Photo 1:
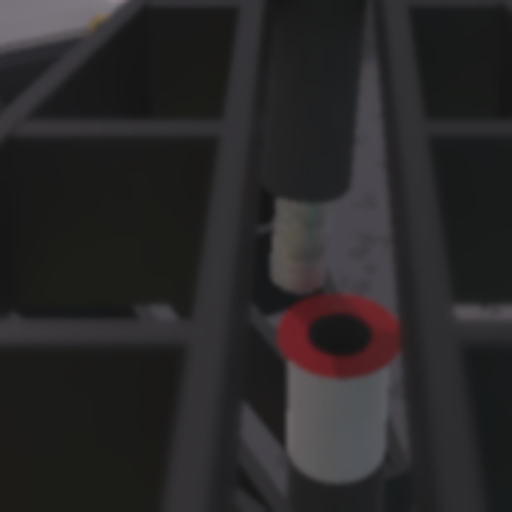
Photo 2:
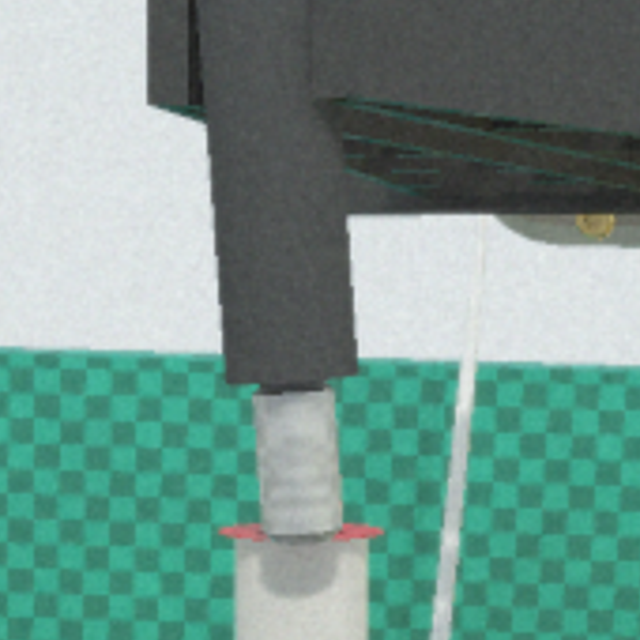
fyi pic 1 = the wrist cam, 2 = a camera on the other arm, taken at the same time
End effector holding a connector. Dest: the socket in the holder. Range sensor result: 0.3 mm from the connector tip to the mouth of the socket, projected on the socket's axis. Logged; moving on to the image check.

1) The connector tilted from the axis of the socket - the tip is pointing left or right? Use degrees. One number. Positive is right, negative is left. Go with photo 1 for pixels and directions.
-2.9
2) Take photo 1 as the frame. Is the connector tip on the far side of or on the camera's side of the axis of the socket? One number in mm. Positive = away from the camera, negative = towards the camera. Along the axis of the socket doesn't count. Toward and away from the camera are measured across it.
7
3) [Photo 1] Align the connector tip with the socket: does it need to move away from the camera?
No
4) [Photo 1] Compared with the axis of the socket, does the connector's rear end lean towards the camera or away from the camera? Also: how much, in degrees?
Away, 3.4 degrees
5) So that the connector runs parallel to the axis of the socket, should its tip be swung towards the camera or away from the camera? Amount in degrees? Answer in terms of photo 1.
Away, 3.4 degrees
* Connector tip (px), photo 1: (297, 282)
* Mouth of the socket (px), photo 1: (339, 334)
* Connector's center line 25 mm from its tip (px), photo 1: (316, 45)
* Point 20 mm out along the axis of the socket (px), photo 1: (345, 142)
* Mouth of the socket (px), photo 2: (301, 531)
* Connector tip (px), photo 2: (303, 540)
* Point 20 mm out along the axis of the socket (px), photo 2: (301, 254)
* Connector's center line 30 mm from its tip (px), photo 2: (271, 95)
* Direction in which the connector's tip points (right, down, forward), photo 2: [0.07, 0.99, 0.07]
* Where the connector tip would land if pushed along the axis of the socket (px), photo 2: (303, 544)
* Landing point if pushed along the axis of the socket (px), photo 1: (297, 285)
